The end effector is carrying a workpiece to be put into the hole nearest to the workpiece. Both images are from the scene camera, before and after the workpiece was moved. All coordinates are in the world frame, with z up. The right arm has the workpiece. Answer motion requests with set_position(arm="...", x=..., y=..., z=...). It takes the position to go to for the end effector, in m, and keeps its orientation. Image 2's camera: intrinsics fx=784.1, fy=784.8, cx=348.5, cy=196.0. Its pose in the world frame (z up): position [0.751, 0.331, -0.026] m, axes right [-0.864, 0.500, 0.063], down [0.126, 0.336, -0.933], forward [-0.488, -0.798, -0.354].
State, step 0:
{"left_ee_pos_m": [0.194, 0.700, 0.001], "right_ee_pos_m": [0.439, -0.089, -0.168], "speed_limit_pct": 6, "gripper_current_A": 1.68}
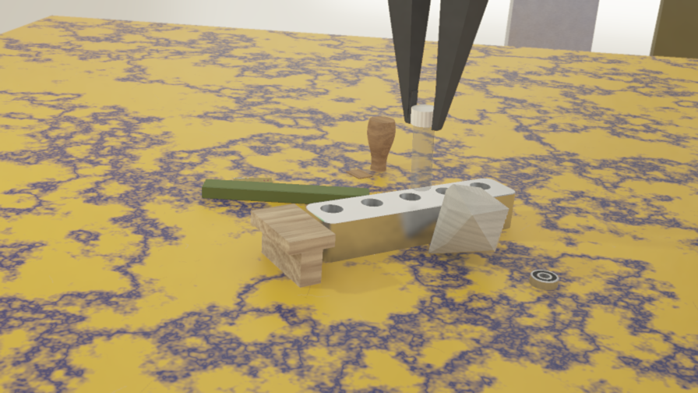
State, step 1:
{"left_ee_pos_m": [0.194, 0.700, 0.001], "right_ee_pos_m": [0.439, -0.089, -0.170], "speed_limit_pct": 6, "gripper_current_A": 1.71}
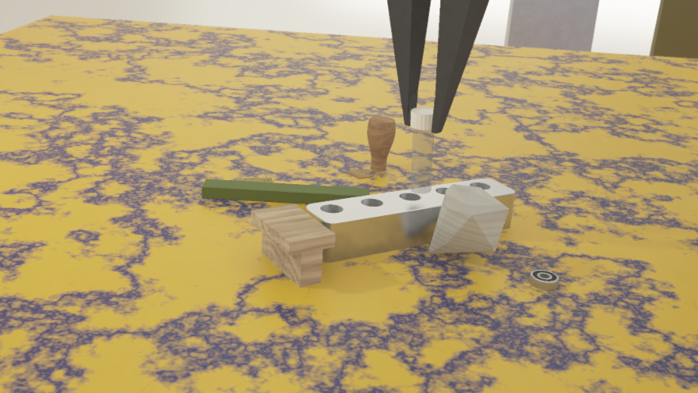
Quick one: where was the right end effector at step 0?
[0.439, -0.089, -0.168]
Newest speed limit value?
6%
